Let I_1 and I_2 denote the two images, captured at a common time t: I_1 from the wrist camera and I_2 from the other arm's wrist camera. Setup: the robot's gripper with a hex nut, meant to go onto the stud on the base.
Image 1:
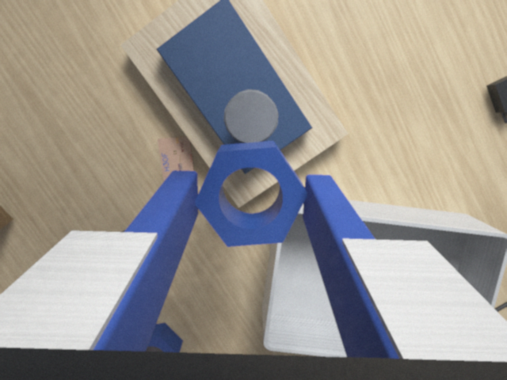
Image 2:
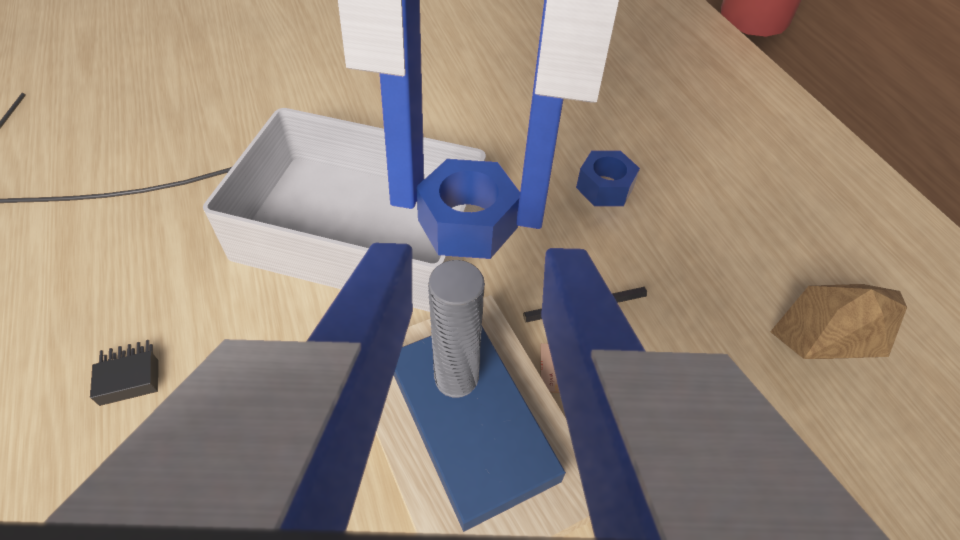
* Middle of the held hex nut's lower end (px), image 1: [251, 186]
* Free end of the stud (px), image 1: [251, 117]
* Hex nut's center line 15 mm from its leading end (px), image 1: [251, 195]
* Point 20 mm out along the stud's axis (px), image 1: [250, 119]
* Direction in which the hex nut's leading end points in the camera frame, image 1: [0.00, -0.24, 0.97]
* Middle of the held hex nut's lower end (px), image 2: [467, 224]
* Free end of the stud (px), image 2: [456, 280]
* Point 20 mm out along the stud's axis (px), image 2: [456, 250]
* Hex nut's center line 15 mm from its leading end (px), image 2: [468, 200]
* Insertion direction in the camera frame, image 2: [-0.03, 0.60, 0.80]
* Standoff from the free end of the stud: 2 mm
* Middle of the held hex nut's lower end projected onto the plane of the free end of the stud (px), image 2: [467, 227]
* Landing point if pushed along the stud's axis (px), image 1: [251, 185]

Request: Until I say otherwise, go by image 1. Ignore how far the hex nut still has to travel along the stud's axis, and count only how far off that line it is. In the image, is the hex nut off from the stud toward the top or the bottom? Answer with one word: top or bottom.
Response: bottom

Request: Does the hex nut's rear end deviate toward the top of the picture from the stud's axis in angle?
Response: No

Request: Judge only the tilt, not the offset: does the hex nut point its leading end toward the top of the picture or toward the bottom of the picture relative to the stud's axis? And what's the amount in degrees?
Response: 2° up
